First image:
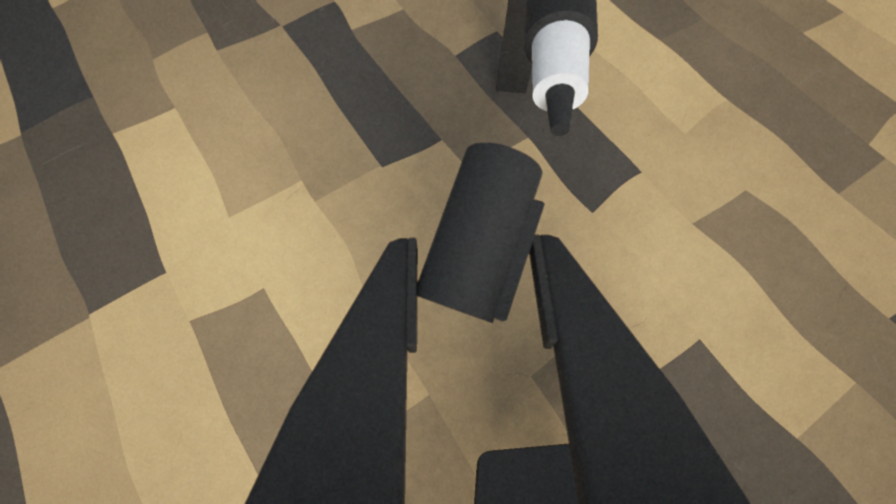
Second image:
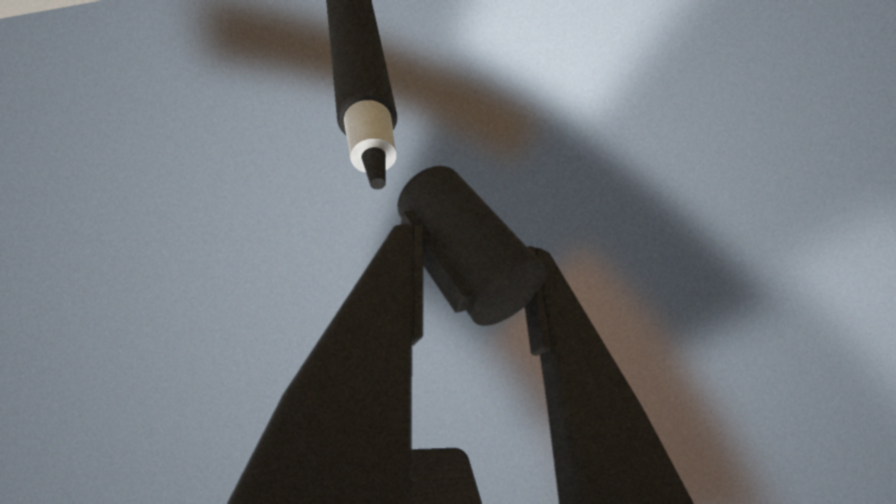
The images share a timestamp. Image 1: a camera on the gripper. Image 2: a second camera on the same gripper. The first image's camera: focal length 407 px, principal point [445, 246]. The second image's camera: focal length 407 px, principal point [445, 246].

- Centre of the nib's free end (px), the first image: [559, 130]
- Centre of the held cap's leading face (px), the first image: [504, 162]
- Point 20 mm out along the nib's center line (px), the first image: [559, 216]
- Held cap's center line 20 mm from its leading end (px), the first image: [472, 251]
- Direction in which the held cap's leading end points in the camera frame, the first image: [0.34, -0.93, 0.14]
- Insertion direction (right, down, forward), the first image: [0.11, -0.92, 0.38]
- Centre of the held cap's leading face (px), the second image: [429, 196]
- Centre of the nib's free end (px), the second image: [378, 184]
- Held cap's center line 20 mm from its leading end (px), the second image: [475, 252]
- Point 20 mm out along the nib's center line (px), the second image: [388, 252]
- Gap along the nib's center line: 6 mm
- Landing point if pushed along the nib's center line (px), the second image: [424, 177]
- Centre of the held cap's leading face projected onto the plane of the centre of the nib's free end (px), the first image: [505, 137]
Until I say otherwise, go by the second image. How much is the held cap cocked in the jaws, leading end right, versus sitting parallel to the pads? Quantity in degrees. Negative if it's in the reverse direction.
-21.2
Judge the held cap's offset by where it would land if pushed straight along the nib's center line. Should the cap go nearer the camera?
Yes
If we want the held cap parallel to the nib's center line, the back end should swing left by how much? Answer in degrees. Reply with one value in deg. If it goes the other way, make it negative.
+17.7
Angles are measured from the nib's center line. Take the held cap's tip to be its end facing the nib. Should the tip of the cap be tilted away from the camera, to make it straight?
No
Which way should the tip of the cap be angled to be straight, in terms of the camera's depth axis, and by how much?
Toward the camera, 6.6°
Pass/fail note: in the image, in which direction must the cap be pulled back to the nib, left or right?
Left
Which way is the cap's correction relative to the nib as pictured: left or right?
Left
